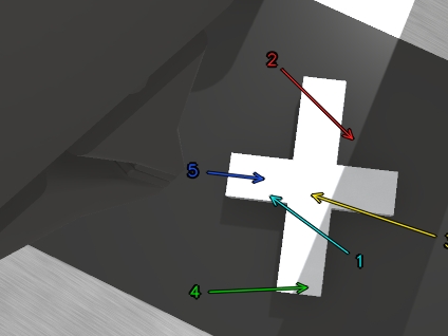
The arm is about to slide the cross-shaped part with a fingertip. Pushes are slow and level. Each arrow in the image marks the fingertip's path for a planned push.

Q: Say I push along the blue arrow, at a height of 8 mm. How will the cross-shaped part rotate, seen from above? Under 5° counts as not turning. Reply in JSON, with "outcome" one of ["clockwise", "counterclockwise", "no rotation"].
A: {"outcome": "no rotation"}
